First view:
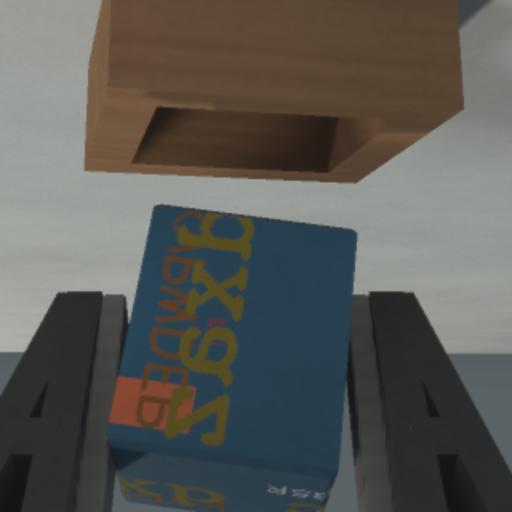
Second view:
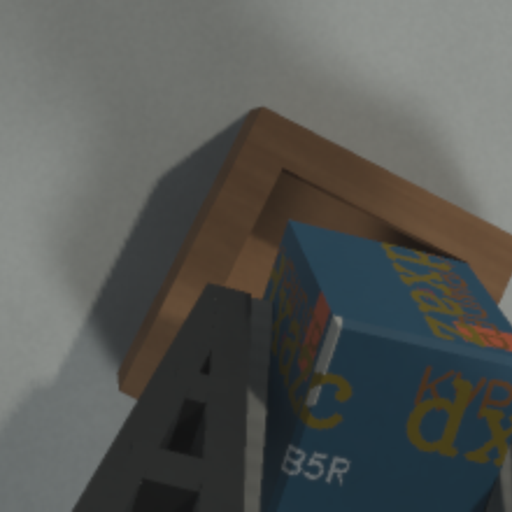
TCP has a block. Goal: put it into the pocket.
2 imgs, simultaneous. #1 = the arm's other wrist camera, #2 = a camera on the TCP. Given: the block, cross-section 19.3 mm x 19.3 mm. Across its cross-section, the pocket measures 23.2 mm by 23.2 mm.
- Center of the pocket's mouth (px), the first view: [252, 143]
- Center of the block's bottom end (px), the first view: [252, 258]
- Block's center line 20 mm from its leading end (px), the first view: [224, 457]
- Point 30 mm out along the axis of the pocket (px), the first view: [253, 445]
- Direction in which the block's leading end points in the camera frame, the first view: [0.13, -0.81, 0.56]
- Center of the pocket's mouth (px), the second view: [329, 314]
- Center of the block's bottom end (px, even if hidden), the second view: [347, 328]
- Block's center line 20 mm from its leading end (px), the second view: [395, 428]
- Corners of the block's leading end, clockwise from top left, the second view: [291, 224], [458, 265], [402, 428], [235, 393]
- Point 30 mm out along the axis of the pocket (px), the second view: [381, 348]
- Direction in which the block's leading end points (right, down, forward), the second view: [-0.21, -0.16, 0.96]
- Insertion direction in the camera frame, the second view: [-0.17, 0.17, 0.97]
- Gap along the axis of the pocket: 1.20 cm
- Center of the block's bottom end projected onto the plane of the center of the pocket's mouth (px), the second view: [329, 316]
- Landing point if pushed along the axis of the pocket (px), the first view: [252, 143]

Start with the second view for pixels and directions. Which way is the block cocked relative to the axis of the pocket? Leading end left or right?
Left

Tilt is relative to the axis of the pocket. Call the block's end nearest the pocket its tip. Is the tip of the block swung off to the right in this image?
No.

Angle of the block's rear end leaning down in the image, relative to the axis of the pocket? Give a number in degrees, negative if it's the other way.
19

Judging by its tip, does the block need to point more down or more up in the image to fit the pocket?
down

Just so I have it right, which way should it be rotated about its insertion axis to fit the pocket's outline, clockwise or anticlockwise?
Clockwise

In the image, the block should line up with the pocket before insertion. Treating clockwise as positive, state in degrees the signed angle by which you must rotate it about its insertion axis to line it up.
+12°
